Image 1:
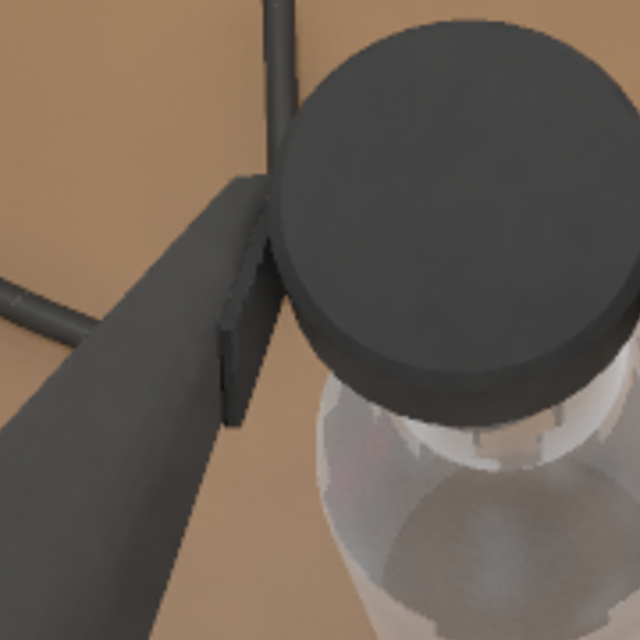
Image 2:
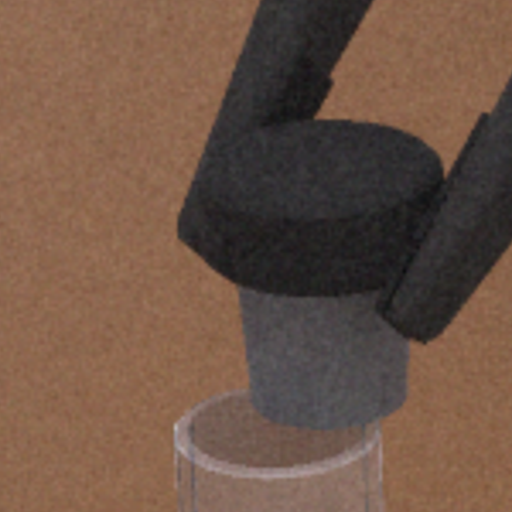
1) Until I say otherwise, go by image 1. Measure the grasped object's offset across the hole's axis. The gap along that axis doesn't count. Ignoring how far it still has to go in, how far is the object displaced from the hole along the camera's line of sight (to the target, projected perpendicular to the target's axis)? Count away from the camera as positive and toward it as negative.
-7.3 mm
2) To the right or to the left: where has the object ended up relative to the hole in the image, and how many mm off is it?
To the left, 2.1 mm
